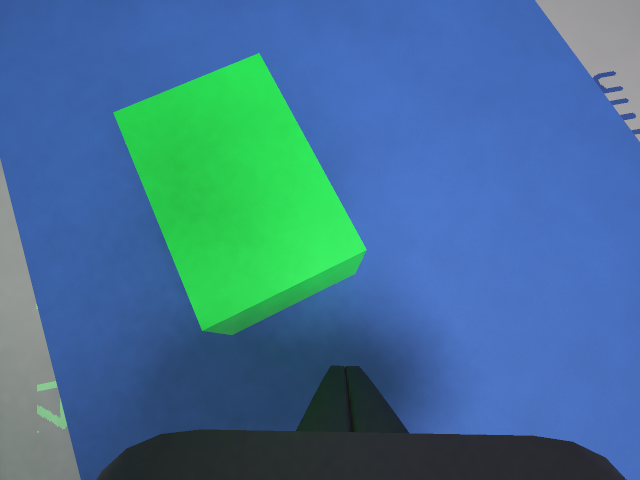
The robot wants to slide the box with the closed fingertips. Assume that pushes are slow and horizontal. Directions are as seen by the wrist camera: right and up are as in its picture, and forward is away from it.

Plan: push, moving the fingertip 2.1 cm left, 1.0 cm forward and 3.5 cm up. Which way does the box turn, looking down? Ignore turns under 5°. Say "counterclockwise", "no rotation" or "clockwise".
no rotation

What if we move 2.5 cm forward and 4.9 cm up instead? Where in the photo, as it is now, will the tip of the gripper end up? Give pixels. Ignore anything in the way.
(340, 223)
